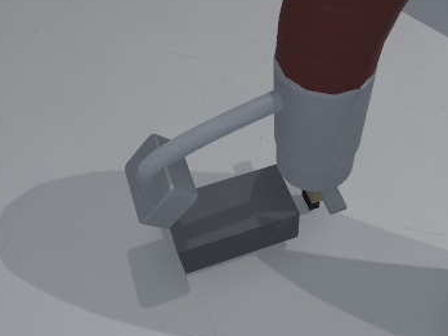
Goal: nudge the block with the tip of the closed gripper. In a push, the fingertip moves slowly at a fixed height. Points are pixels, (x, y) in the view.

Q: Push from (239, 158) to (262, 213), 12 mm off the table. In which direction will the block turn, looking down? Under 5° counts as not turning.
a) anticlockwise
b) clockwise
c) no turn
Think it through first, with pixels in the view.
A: In the view, it goes mostly down.
The center of mass is at (231, 218). Projected to the push's height, it's at (232, 222).
The push's line passes right of the center of mass.
Pushing down, right of the center of mass, turns it clockwise.
Answer: b
